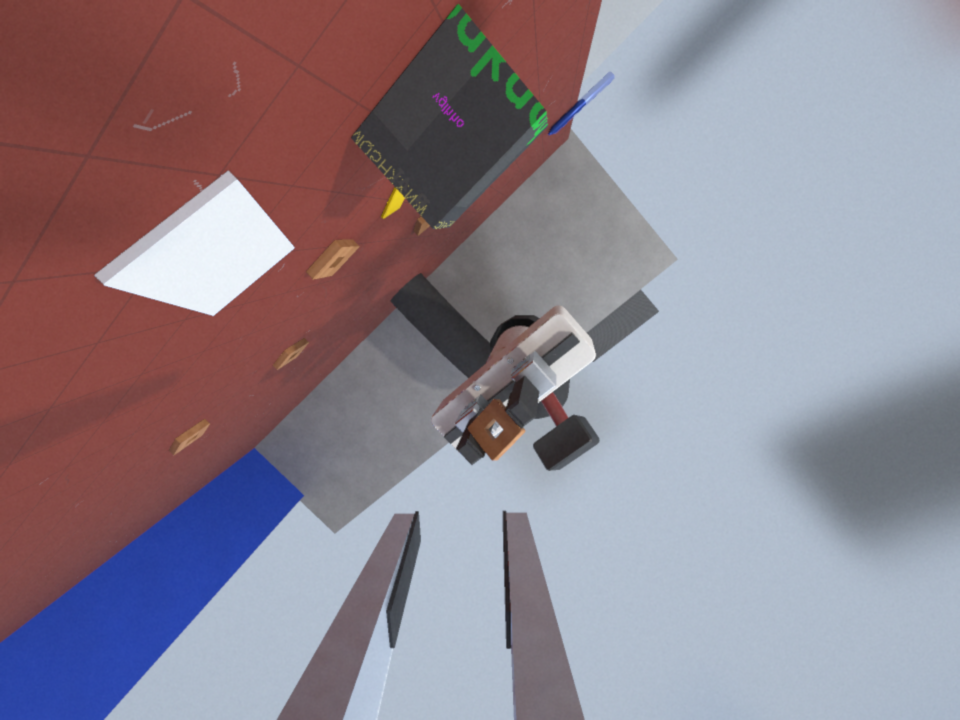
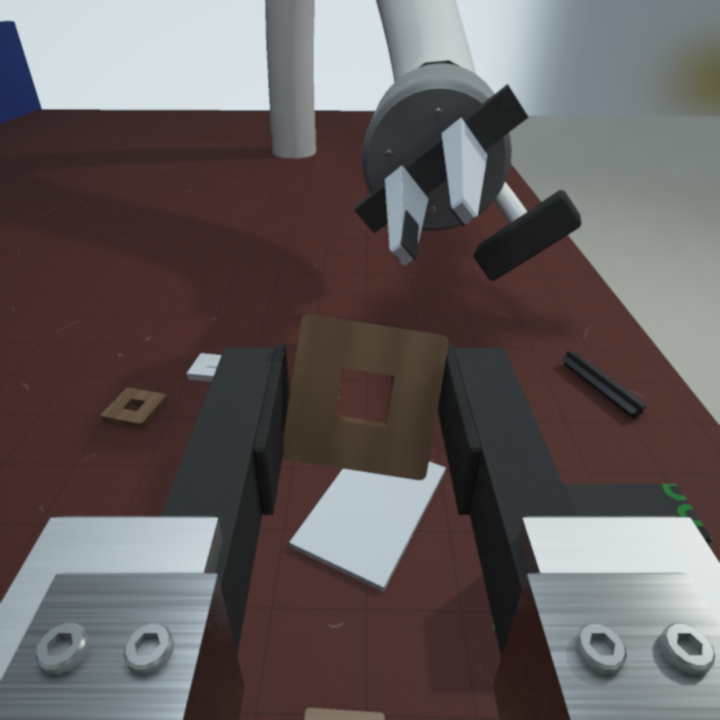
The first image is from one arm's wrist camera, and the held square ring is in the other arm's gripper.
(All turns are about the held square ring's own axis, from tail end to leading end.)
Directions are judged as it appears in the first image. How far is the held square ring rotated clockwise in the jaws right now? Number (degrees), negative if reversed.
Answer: -9

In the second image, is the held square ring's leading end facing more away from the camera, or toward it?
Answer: away
